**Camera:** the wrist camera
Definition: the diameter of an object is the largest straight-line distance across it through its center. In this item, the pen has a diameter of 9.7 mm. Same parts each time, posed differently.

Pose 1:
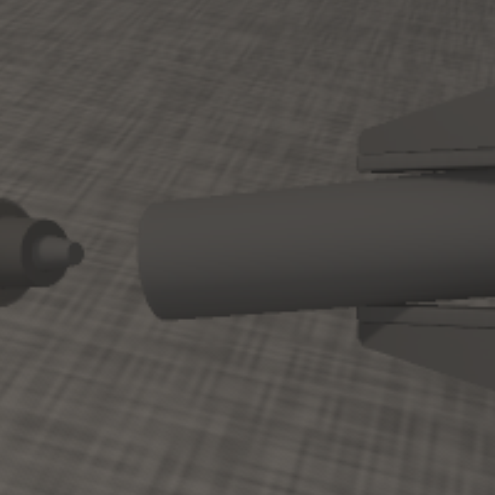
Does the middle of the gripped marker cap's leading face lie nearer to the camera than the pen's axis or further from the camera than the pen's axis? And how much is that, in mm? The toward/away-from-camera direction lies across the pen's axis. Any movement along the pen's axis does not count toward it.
Further, 2.3 mm

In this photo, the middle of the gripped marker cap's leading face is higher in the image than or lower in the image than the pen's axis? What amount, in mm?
Lower, 0.8 mm

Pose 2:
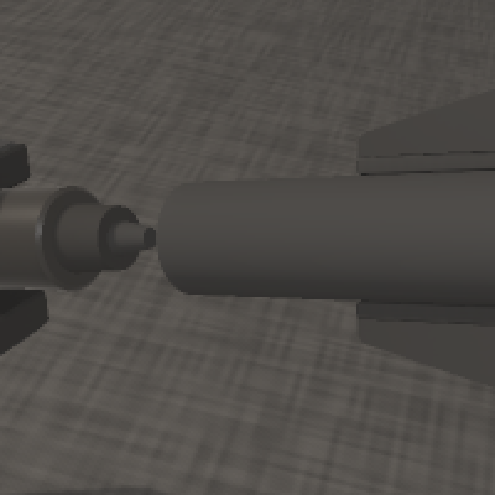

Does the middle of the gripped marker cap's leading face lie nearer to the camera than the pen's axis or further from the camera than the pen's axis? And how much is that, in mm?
0.0 mm

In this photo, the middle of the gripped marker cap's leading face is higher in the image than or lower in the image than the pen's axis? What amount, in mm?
0.0 mm

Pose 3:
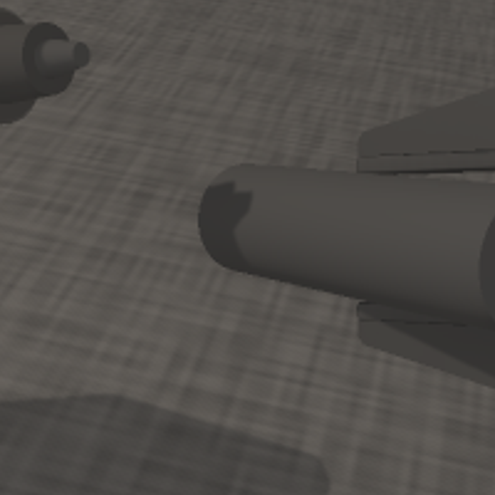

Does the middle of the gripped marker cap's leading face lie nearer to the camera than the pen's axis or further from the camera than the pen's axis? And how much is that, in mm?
Further, 25.7 mm

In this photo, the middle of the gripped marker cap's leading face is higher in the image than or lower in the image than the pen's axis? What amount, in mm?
Lower, 21.6 mm

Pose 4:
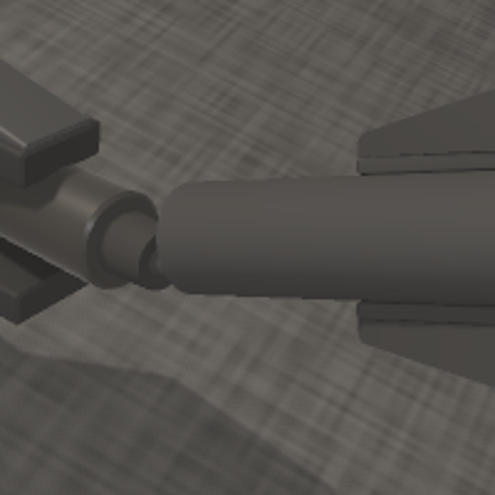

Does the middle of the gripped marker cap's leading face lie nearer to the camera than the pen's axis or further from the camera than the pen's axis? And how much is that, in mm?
Nearer, 5.2 mm

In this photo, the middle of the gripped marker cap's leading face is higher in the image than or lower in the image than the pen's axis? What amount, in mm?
Higher, 4.4 mm

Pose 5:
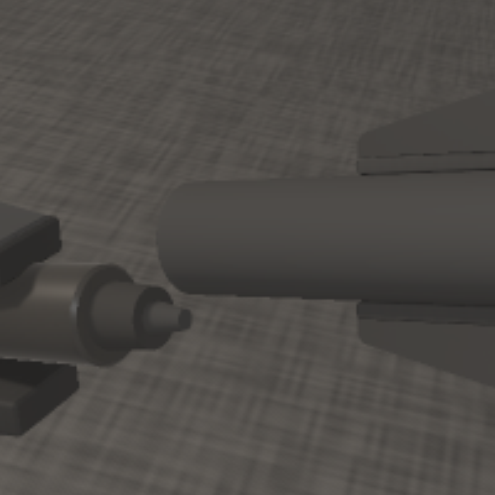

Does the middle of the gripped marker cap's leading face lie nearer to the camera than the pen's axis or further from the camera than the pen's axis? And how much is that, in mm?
Nearer, 4.4 mm

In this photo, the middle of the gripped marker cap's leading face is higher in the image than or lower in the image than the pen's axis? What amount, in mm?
Higher, 10.6 mm

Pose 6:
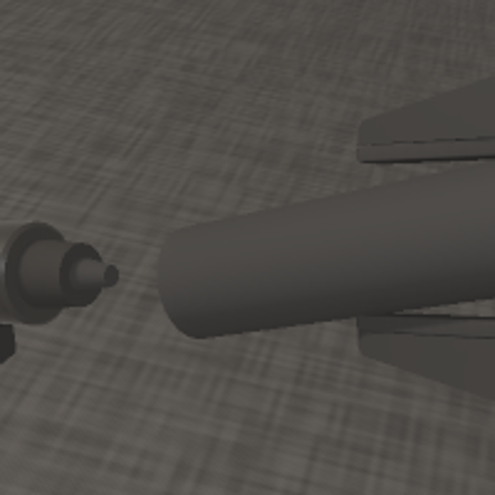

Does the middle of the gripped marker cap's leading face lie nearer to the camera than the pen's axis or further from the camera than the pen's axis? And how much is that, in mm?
Further, 1.9 mm

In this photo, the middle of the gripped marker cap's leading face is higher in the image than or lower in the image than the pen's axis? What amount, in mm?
Lower, 0.6 mm

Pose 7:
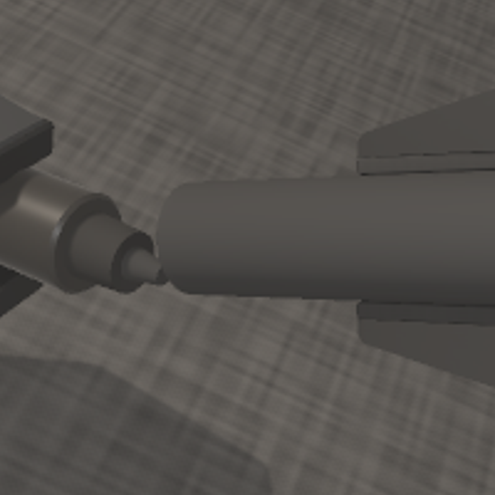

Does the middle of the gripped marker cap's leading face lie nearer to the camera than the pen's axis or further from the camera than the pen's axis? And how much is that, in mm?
Nearer, 2.5 mm

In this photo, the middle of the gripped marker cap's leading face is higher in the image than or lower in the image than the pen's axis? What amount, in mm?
Higher, 5.8 mm
